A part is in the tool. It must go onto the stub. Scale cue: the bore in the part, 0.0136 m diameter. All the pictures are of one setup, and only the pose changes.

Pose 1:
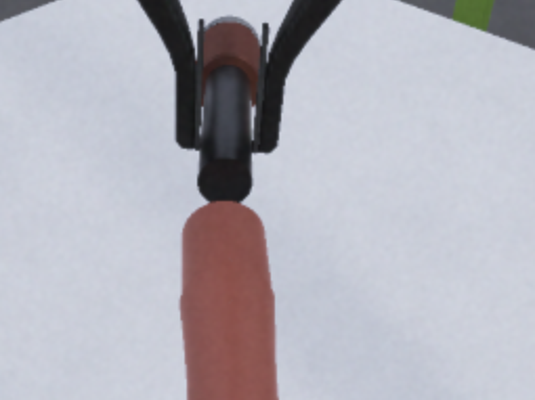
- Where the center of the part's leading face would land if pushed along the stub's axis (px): (224, 188)
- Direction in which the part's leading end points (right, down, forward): [-0.02, -0.71, 0.70]

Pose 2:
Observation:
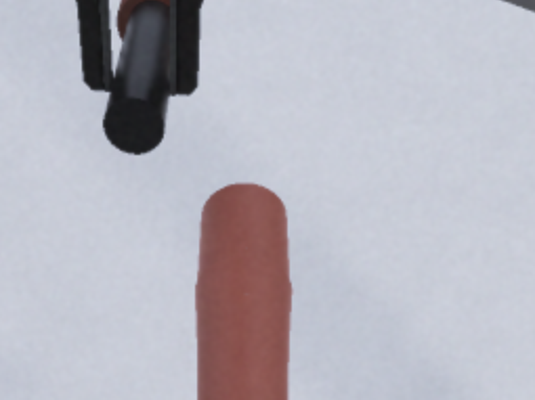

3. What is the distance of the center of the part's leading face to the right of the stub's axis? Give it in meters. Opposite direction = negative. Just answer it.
0.0241
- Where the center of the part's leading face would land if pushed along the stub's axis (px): (243, 188)
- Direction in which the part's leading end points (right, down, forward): [0.03, -0.77, 0.64]

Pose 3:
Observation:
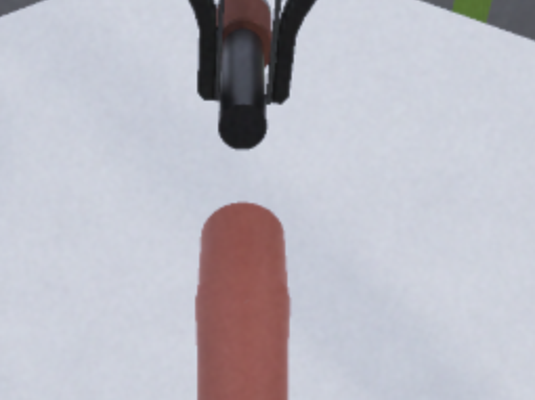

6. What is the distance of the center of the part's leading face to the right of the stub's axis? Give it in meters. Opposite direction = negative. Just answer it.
0.0000
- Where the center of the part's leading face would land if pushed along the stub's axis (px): (242, 127)
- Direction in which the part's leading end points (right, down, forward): [0.03, -0.71, 0.70]

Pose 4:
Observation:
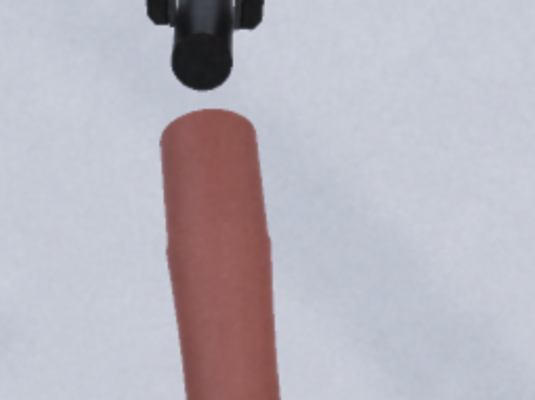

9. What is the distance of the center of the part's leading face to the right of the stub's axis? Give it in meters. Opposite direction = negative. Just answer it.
0.0020
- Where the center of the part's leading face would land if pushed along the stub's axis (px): (211, 63)
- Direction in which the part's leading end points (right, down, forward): [-0.08, -0.94, 0.32]

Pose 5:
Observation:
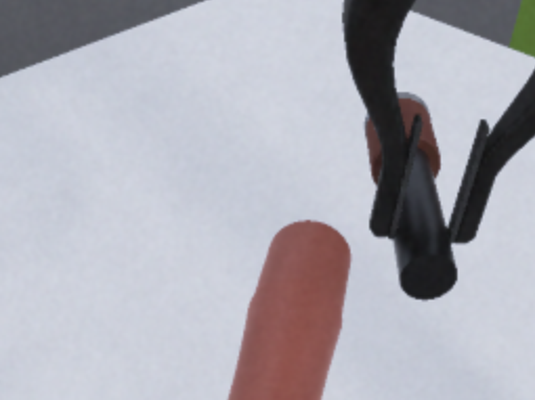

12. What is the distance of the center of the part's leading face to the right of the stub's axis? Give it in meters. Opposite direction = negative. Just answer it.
-0.0245
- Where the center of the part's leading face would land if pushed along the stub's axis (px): (309, 245)
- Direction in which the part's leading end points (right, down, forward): [0.22, -0.65, 0.73]

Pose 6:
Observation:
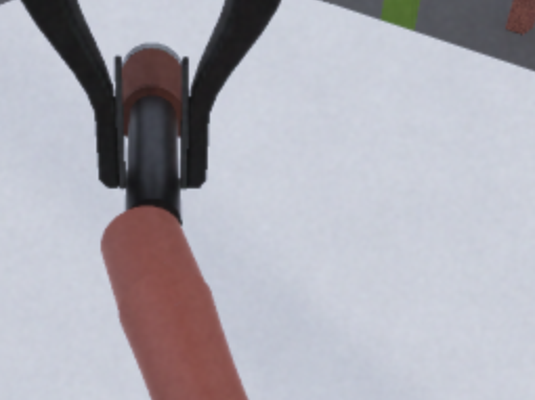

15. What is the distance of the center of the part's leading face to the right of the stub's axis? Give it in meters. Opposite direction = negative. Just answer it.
-0.0023
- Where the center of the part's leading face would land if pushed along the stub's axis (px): (142, 220)
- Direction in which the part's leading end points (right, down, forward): [-0.26, -0.69, 0.68]

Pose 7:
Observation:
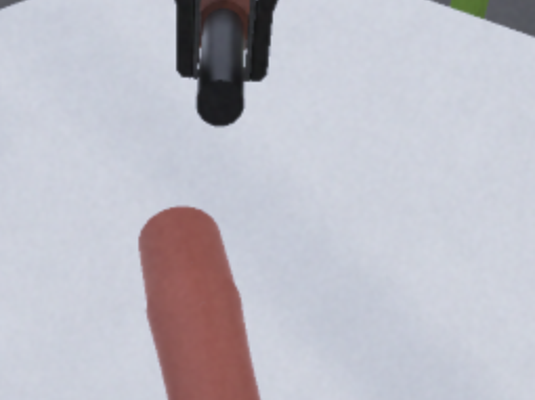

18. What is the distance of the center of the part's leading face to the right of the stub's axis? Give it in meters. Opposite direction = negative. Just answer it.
-0.0071
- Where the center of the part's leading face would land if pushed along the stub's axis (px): (191, 119)
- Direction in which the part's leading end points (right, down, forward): [-0.15, -0.69, 0.70]

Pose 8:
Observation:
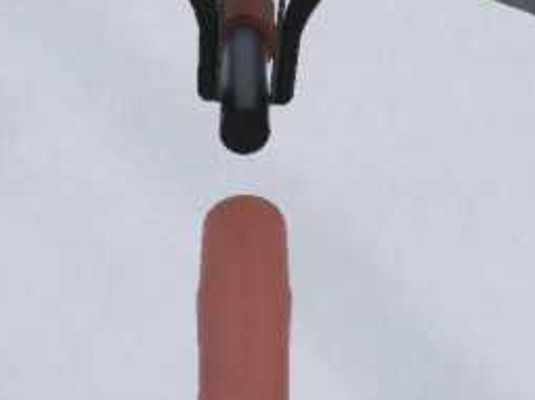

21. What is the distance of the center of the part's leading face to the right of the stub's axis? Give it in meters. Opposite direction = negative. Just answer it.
0.0000
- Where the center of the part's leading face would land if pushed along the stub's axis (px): (244, 132)
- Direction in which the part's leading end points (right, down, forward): [0.03, -0.73, 0.68]
